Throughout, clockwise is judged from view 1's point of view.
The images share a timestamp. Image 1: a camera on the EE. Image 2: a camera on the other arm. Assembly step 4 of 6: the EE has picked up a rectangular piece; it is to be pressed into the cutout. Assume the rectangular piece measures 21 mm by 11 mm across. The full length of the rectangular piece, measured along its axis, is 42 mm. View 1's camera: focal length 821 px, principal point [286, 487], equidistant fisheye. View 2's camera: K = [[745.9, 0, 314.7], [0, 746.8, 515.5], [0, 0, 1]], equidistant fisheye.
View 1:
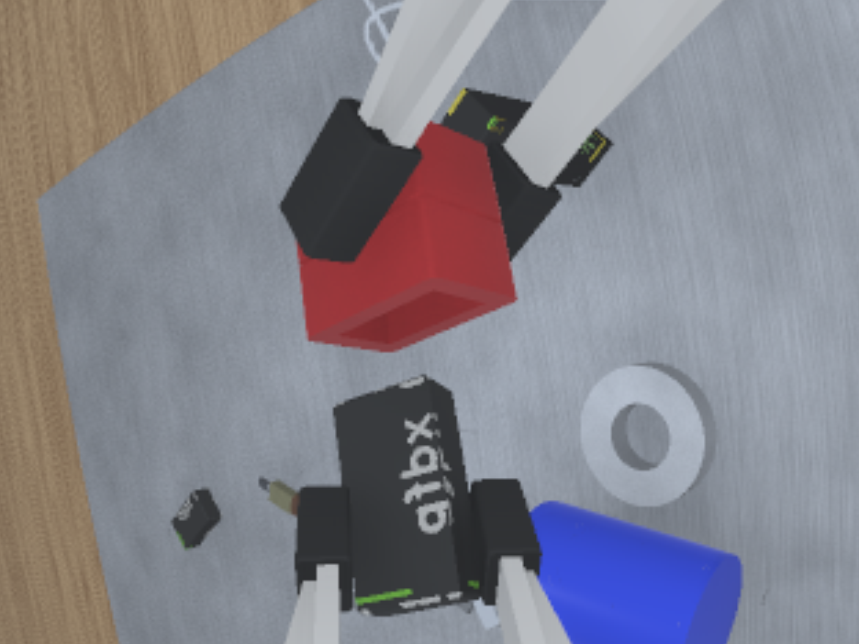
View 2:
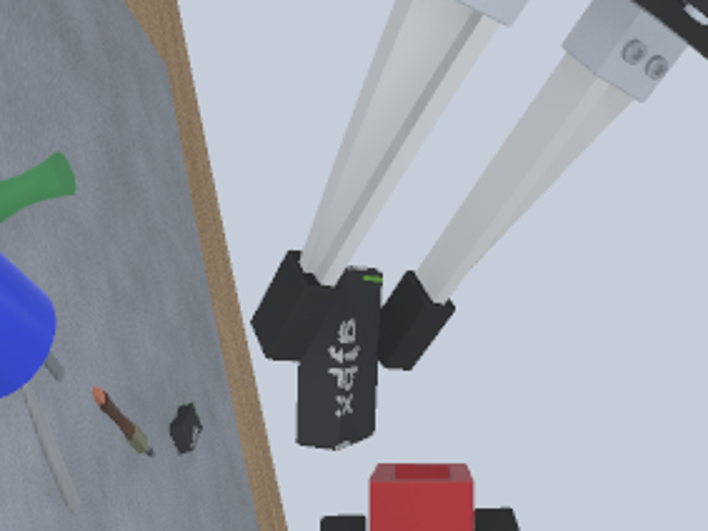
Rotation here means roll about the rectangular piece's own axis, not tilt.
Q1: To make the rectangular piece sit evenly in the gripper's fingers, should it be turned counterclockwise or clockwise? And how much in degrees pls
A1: Clockwise, 31°
